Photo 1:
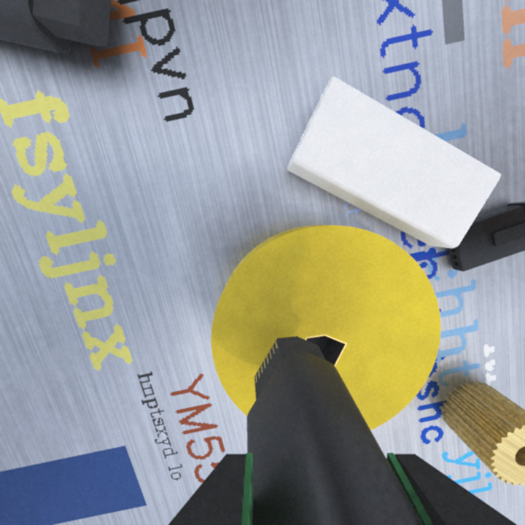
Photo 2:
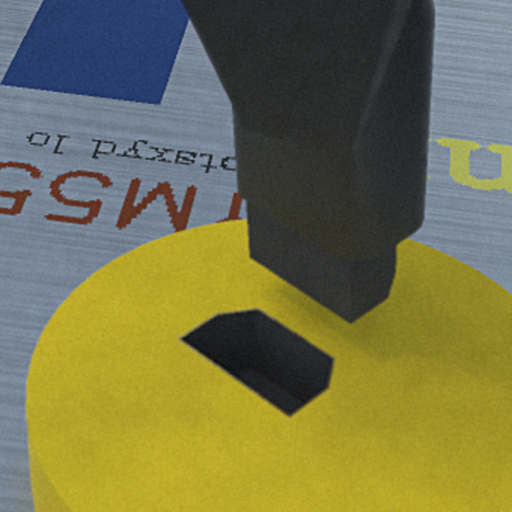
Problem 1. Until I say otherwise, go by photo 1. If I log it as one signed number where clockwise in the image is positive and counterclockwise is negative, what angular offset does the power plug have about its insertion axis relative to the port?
4.3°
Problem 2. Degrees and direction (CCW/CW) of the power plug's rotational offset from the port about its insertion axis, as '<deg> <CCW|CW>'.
4.3 CW
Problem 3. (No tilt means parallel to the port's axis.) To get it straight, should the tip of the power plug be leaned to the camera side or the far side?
Lean it 6.3° to the far side.
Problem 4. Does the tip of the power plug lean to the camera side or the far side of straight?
It leans to the camera side, by 6.3°.
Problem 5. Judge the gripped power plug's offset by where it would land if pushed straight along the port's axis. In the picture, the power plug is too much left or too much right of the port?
Too much left
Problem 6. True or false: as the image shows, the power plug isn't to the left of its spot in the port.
False
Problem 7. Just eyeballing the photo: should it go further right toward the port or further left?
It should go further right.
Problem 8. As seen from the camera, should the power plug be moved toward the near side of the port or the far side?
far
